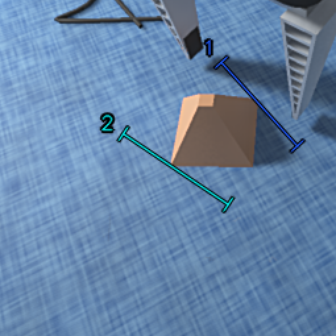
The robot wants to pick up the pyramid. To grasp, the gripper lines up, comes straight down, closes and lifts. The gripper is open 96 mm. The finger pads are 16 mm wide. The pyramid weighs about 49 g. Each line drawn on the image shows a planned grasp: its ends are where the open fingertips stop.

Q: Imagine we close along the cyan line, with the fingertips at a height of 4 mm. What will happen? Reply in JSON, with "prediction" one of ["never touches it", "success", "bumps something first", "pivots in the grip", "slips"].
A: {"prediction": "slips"}
